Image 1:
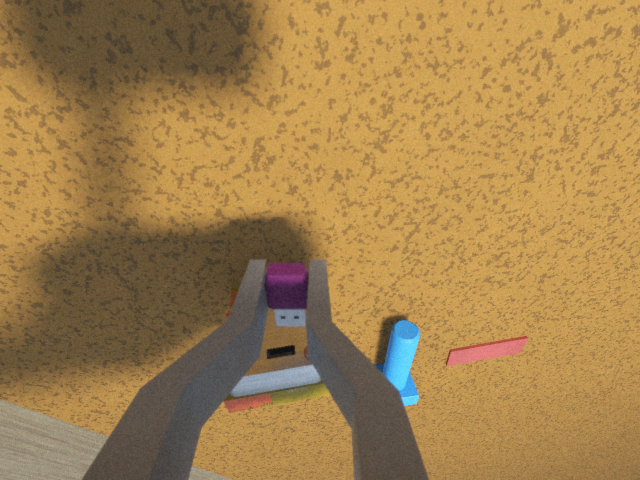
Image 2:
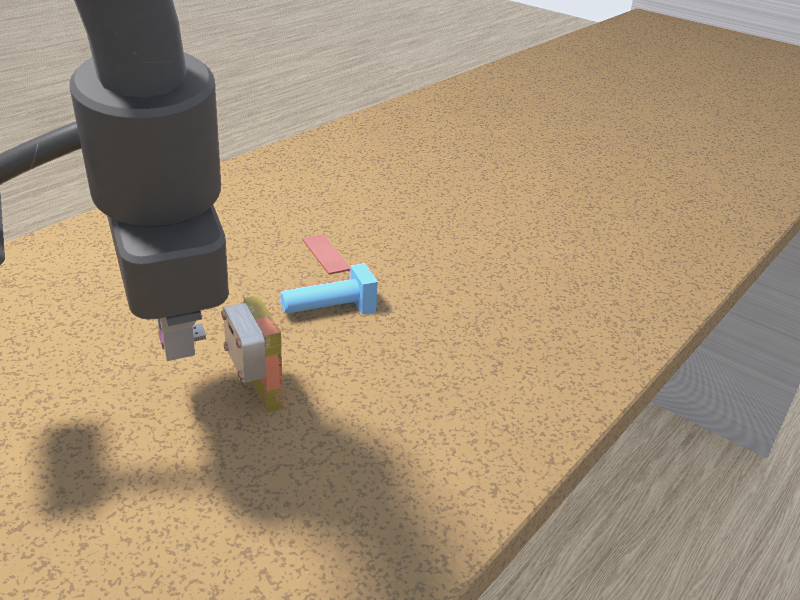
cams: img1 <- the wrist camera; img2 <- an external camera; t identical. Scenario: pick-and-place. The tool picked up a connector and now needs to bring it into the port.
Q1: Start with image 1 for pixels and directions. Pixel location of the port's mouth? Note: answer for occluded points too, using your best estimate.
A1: [280, 351]
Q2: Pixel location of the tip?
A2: [291, 322]
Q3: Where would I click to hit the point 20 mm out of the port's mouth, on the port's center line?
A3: [274, 323]
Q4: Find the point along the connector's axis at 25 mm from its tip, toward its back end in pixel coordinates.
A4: [286, 278]
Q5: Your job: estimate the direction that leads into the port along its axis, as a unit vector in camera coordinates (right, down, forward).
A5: [0.06, 0.77, 0.63]
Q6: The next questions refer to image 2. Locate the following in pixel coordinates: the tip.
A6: [204, 331]
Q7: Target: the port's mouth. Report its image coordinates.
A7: [230, 329]
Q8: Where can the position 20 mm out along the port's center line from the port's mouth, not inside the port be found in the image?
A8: [202, 335]
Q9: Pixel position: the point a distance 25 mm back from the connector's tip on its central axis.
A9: [167, 338]
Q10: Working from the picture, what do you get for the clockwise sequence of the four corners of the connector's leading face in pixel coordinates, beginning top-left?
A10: [202, 322], [205, 334], [206, 339], [202, 327]
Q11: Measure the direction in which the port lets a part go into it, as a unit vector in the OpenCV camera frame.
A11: [0.90, -0.20, 0.40]
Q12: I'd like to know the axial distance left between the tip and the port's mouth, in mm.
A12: 16.9 mm
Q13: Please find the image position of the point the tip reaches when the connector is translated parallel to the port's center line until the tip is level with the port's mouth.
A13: [228, 325]
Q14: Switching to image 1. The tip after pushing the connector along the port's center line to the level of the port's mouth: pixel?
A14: [295, 345]
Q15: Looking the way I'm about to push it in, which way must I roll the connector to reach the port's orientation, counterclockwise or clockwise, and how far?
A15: Counterclockwise, 9.4°.
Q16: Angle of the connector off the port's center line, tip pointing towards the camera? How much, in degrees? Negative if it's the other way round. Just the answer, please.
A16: 1.2
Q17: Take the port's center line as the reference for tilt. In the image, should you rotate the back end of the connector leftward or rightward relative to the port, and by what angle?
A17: Leftward, 3.3°
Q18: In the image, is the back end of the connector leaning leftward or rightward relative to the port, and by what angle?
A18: Rightward, 3.3°
